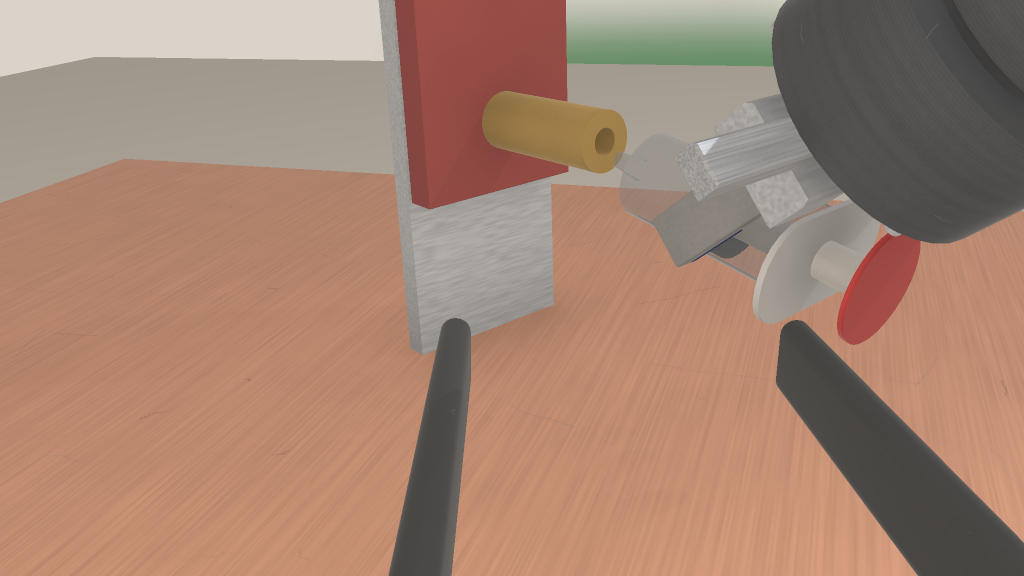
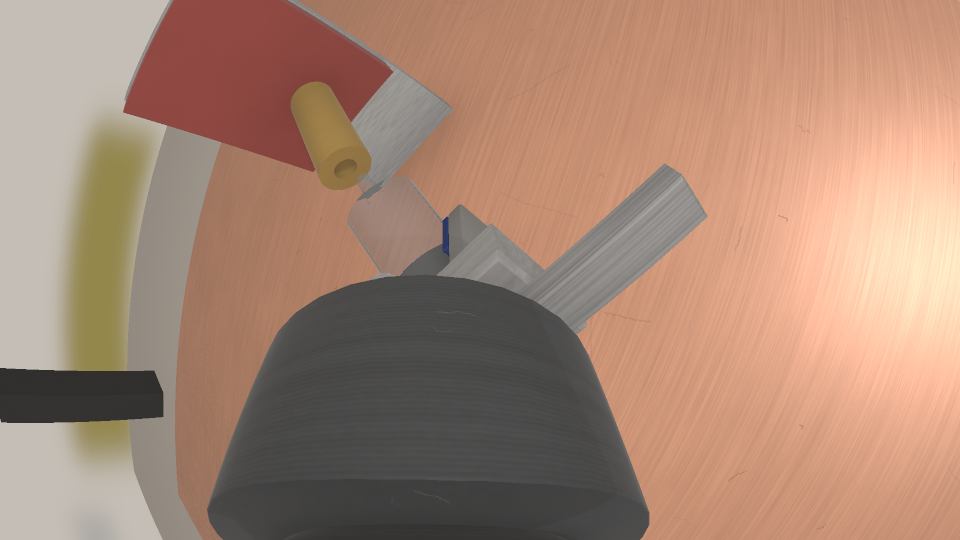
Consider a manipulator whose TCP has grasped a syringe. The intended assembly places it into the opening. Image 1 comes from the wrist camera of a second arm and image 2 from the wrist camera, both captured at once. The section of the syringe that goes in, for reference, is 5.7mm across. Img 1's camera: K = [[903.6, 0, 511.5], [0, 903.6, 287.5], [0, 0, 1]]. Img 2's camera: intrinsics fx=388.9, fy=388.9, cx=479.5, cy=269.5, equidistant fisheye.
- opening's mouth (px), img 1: (604, 141)
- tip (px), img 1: (618, 159)
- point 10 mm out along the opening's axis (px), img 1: (631, 147)
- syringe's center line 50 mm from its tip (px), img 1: (768, 232)
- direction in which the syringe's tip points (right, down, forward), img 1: [-0.64, -0.44, 0.63]
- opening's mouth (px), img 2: (345, 168)
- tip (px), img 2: (362, 178)
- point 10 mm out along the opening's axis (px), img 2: (356, 189)
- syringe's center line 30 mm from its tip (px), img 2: (414, 250)
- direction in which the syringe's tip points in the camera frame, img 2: [-0.61, -0.77, 0.22]
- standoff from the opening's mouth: 4 mm
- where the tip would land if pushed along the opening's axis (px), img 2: (357, 170)
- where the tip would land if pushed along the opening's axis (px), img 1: (607, 156)

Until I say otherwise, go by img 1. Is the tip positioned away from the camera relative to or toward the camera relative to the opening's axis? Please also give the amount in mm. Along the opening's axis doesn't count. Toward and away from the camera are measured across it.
away, 2 mm

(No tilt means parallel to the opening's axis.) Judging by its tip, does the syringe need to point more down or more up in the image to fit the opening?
down

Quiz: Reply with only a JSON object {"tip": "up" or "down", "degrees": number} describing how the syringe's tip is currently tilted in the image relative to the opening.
{"tip": "up", "degrees": 10.1}

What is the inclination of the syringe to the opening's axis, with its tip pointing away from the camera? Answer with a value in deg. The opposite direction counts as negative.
-3.8

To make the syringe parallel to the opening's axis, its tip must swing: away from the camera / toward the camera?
away

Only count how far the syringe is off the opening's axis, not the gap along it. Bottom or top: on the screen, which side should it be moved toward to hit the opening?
top

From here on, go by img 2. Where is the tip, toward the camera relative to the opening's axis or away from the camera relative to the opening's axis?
away

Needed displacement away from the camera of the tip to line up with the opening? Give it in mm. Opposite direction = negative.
-3

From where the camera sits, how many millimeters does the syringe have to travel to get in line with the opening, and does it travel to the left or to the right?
3 mm, to the left

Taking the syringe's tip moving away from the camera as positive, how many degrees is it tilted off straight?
-9.2°

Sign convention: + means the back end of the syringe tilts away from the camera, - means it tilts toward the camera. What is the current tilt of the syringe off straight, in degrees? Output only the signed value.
+9.2
